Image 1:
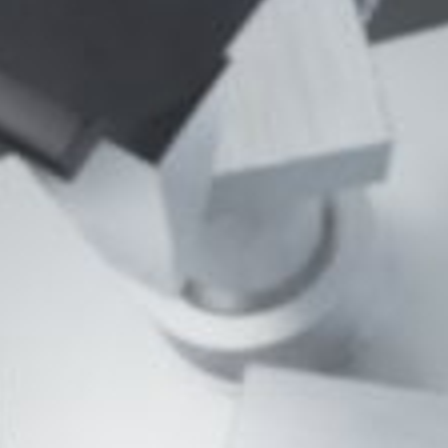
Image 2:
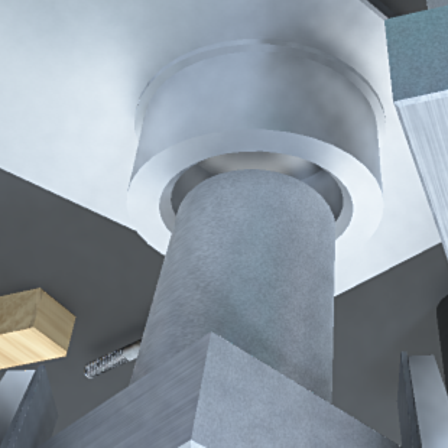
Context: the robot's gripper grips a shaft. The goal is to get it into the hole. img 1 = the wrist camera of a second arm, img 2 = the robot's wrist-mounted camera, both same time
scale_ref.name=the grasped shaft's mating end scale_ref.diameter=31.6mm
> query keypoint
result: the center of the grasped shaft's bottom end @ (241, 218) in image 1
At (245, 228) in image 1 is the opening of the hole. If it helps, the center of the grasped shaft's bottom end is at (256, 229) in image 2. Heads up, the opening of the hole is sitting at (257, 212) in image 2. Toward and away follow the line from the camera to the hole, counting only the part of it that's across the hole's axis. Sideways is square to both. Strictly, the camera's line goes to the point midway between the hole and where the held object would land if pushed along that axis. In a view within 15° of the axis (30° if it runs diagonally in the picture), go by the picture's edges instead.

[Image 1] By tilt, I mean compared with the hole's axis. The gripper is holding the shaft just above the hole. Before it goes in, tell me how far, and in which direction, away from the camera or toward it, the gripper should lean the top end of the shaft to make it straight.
7 degrees, away from the camera

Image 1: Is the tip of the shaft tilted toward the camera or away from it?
away
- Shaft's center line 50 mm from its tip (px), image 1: (235, 83)
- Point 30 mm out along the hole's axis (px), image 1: (211, 149)
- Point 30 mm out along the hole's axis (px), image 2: (248, 357)
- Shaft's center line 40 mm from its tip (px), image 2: (228, 421)
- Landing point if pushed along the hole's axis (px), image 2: (257, 211)
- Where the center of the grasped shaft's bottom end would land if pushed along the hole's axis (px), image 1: (245, 228)
